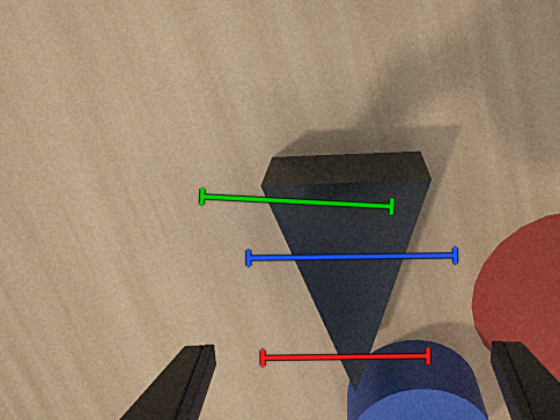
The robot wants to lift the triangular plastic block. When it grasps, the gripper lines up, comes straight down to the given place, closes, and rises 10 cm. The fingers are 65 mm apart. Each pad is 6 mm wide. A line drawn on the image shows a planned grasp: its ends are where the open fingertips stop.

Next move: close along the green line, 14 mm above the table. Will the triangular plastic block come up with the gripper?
No
